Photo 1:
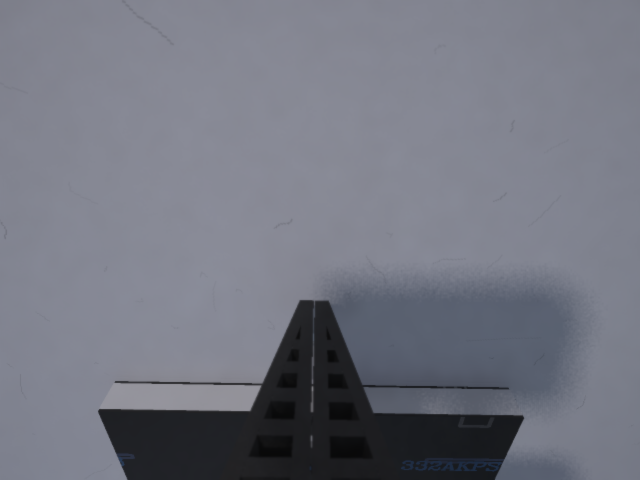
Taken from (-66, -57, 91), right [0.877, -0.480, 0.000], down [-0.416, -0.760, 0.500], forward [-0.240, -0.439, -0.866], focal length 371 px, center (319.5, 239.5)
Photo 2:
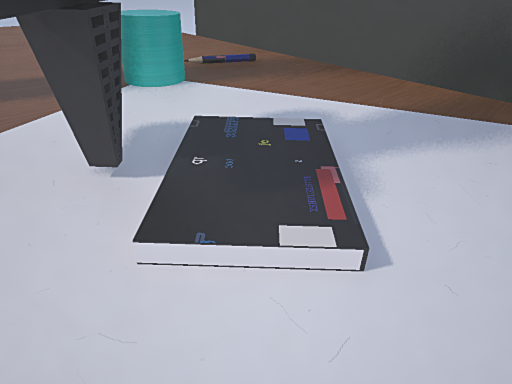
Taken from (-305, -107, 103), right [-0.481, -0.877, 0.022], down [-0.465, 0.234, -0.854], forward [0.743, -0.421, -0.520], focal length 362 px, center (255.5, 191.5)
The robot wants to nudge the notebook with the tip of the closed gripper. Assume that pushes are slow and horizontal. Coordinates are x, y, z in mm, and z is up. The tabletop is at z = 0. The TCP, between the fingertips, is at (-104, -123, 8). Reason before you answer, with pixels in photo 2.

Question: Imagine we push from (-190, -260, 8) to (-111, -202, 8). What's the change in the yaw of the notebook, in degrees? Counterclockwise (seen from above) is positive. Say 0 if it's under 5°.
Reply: Center of mass: (255, 171)
Path: (395, 177) to (236, 143)
Looking along the push, its line passes 26 mm right of the center of mass.
Pushing on the right turns it counterclockwise.
Answer: 35
